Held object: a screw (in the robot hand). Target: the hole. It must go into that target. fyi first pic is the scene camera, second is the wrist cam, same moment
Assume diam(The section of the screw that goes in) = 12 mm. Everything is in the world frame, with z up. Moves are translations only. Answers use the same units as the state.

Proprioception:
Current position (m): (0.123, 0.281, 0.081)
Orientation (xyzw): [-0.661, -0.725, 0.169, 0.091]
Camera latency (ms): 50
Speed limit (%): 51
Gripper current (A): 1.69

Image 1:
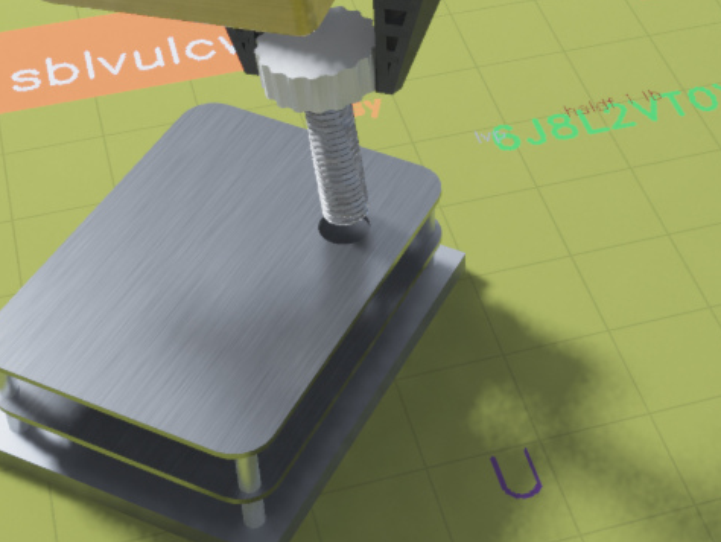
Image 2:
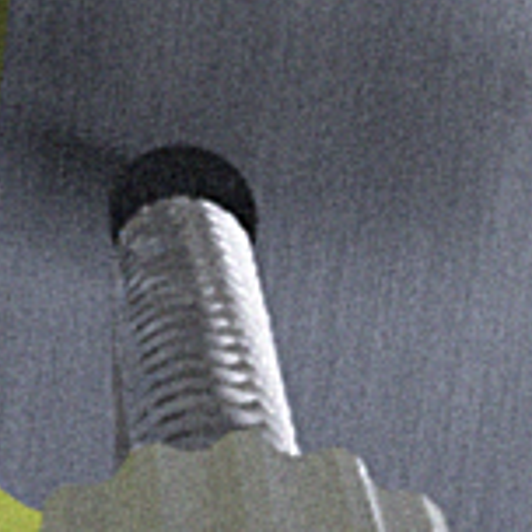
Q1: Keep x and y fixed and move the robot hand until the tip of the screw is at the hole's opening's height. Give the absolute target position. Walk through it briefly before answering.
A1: Now at (0.123, 0.281, 0.081)
Move by (0.000, 0.000, -0.003)
x: 0.123 + 0.000 = 0.123
y: 0.281 + 0.000 = 0.281
z: 0.081 - 0.003 = 0.078
Final answer: (0.123, 0.281, 0.078)

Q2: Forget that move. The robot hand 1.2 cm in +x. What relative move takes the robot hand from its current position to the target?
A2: (0.012, 0.000, 0.000)
